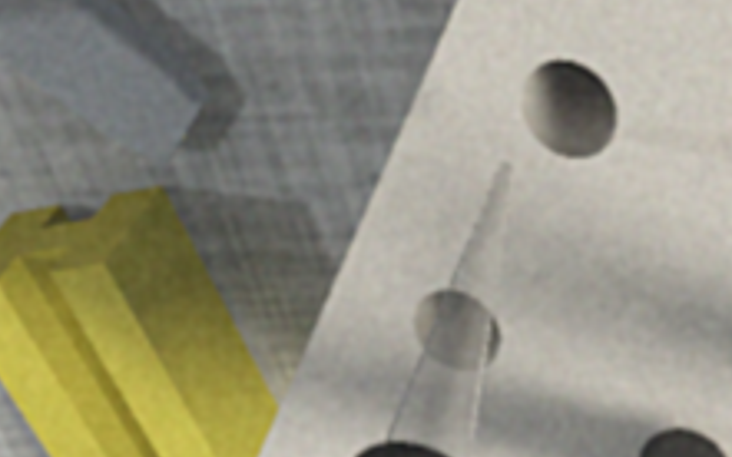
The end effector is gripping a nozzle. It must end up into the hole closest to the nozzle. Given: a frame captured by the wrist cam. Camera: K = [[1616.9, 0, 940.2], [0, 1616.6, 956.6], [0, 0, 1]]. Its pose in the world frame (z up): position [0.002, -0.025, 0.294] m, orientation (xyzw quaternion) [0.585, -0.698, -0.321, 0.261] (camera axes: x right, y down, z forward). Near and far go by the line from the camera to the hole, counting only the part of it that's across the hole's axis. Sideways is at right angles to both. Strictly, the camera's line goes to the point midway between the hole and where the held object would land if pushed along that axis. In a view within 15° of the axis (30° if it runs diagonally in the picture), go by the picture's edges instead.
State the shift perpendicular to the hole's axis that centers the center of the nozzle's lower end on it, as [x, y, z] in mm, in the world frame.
[0.9, -5.6, 0.0]
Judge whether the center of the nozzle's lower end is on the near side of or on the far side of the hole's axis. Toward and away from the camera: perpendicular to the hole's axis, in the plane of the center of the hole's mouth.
Far side
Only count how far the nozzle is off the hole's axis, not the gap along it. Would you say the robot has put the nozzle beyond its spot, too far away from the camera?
Yes
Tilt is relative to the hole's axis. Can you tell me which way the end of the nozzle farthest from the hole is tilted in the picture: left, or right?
Right
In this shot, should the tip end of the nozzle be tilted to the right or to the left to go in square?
It should be tilted to the right.
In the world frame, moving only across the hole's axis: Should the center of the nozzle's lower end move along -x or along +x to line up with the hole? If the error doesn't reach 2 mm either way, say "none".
none
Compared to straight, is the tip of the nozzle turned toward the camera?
Yes
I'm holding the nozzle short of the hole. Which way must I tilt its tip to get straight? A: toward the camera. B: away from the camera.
B
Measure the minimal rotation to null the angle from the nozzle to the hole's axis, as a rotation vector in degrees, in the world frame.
[3, 9, 0]
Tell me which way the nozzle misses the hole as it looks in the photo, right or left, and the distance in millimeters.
Left, 3.5 millimeters
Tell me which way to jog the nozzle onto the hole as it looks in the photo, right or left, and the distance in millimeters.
Right, 3.5 millimeters
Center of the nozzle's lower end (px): [506, 168]
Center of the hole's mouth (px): [569, 110]
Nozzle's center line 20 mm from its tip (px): [472, 290]
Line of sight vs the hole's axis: 24 deg
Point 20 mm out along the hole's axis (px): [537, 192]
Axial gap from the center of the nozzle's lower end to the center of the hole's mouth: 0.0100 m
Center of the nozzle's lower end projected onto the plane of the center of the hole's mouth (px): [523, 128]
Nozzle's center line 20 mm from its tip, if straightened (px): [467, 257]
